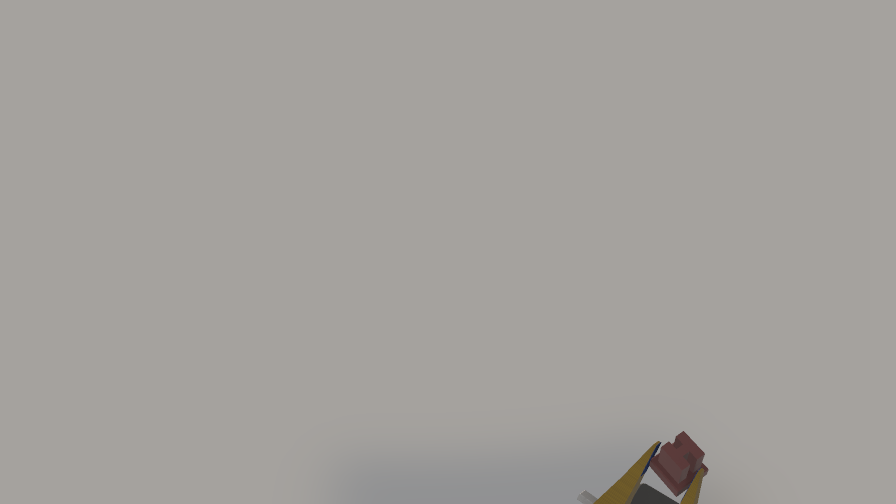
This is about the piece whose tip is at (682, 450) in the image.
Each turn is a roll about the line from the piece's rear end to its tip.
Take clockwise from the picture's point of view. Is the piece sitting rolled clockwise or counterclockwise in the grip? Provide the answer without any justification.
Clockwise

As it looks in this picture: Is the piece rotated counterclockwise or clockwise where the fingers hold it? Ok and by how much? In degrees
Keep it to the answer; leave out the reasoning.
Clockwise, 18°

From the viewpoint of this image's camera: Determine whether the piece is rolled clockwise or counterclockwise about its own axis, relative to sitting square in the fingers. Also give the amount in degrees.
Clockwise, 18°

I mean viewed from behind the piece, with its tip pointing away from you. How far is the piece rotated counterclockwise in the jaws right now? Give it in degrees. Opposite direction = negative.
18
